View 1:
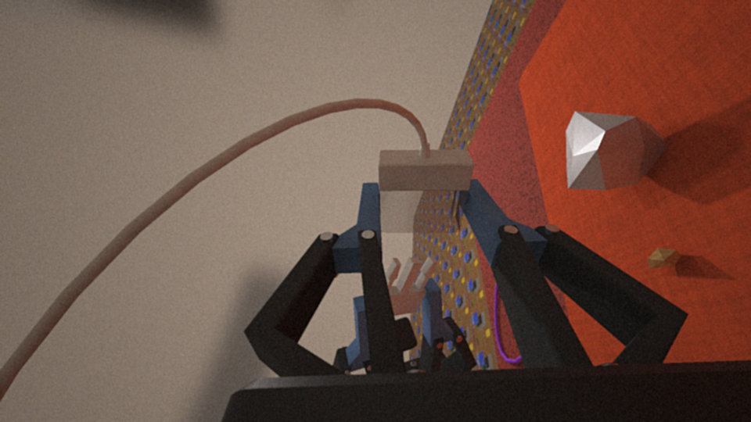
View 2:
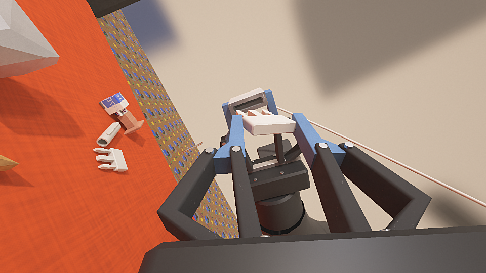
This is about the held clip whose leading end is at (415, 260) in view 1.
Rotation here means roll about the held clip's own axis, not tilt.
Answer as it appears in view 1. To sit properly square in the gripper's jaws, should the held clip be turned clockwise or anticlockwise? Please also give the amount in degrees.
Clockwise, 5.2 deg
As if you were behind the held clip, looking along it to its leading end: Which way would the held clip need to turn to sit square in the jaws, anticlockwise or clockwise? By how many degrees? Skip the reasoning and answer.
Anticlockwise, 5.2 deg
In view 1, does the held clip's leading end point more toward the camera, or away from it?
Toward
